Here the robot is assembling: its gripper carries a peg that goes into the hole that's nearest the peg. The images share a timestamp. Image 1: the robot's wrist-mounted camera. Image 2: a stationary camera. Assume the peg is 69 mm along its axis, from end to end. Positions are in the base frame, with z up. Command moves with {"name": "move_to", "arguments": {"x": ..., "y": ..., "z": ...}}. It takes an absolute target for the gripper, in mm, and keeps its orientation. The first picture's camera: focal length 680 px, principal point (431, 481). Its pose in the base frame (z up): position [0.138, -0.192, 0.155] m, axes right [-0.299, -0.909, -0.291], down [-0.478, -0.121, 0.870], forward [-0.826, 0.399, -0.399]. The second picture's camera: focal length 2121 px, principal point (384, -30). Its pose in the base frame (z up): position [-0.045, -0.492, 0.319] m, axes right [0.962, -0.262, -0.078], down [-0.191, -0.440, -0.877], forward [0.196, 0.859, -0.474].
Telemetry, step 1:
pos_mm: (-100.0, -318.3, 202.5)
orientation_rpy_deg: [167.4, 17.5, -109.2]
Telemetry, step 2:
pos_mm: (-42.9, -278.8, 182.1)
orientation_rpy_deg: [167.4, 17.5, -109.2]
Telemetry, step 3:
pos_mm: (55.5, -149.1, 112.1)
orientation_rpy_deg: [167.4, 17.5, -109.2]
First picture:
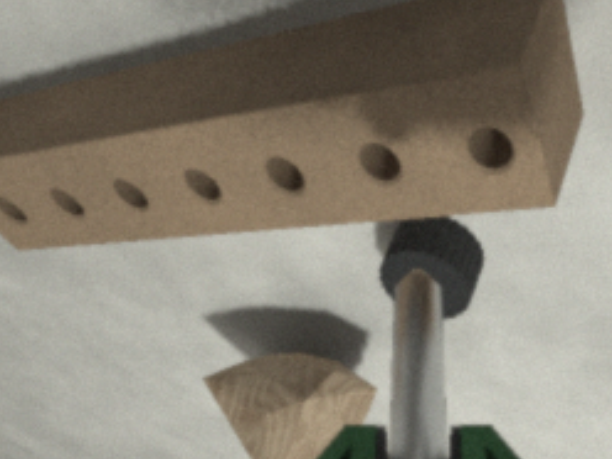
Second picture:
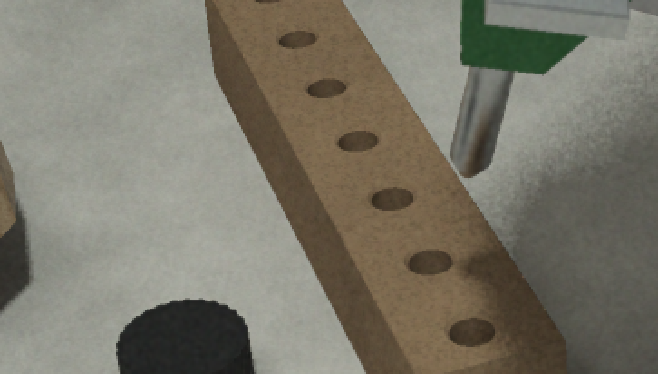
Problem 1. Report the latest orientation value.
[167.4, 17.5, -109.2]
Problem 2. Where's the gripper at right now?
(55.5, -149.1, 112.1)
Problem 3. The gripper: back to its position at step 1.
{"name": "move_to", "arguments": {"x": -100.0, "y": -318.3, "z": 202.5}}
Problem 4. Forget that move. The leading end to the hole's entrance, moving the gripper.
{"name": "move_to", "arguments": {"x": 53.1, "y": -152.5, "z": 73.9}}
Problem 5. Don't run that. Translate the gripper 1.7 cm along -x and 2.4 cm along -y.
{"name": "move_to", "arguments": {"x": 38.5, "y": -173.1, "z": 112.1}}
